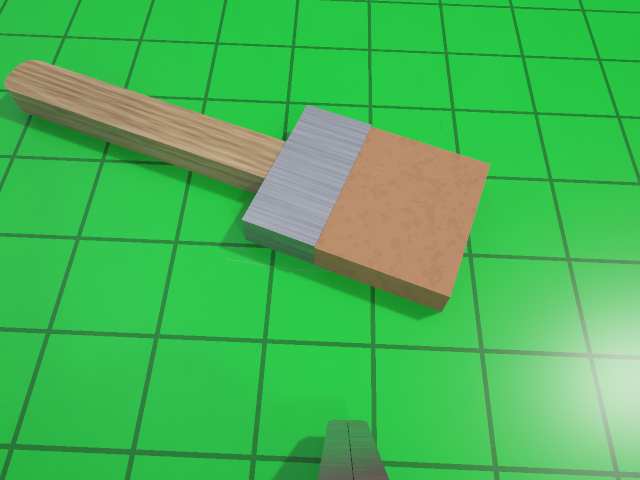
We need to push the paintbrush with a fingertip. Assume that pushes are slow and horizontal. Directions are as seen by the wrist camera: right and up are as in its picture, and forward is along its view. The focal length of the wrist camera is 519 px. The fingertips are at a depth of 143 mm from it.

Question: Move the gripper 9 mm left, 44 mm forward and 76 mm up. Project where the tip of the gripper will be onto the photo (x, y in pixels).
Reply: (315, 171)

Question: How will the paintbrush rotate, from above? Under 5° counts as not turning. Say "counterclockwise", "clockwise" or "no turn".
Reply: counterclockwise

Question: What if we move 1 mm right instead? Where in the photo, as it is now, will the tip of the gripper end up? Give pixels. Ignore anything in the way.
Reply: (350, 427)

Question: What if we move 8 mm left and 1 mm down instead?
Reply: (316, 431)

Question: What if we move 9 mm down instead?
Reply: (346, 460)

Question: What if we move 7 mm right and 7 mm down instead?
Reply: (371, 454)
